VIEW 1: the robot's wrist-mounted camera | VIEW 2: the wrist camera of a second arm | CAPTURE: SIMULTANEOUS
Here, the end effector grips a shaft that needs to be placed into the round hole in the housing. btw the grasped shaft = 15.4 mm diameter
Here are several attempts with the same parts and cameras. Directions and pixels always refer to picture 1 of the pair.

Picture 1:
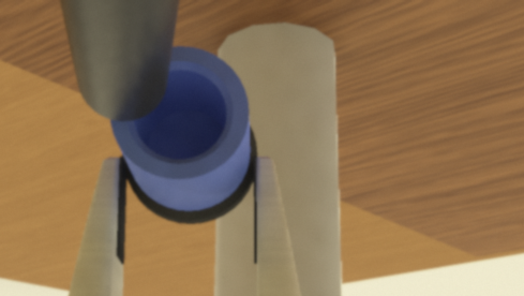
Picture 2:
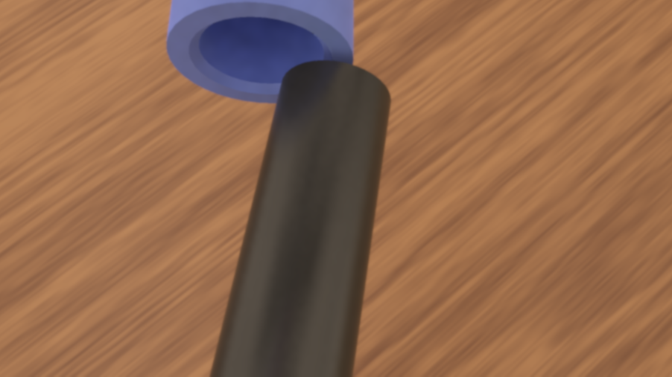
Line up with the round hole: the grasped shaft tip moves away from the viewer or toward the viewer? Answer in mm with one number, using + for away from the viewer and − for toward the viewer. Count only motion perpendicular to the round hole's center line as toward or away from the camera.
-8.1
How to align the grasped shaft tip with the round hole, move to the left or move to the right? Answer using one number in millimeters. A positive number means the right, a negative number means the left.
7.5
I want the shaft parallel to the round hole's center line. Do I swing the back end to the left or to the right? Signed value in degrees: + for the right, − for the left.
-6
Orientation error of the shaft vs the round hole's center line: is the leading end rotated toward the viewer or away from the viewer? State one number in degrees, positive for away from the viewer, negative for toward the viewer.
8

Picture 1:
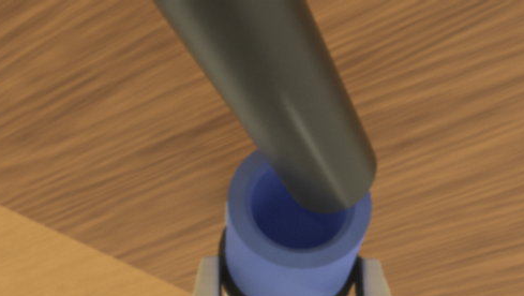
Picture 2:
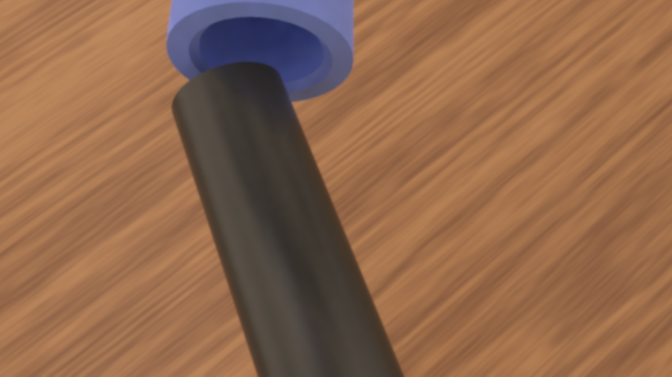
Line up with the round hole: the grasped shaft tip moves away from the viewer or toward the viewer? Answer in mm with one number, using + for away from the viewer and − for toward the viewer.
-5.1
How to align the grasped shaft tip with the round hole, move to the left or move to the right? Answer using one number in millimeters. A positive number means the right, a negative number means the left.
-3.8
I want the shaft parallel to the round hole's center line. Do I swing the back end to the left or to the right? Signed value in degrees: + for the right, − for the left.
21
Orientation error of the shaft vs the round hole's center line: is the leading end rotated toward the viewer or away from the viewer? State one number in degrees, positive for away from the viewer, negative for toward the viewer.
6

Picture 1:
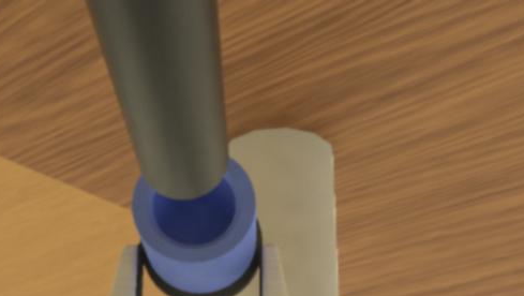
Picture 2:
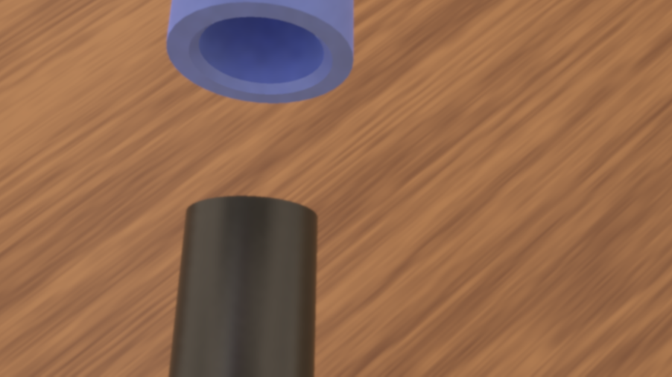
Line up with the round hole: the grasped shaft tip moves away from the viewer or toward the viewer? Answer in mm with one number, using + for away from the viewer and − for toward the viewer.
0.0
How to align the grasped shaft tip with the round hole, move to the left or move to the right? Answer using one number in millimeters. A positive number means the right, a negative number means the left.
0.2
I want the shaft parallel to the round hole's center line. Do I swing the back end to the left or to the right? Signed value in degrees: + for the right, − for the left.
0
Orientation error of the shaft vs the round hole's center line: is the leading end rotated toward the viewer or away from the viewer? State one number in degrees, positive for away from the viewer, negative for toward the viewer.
0
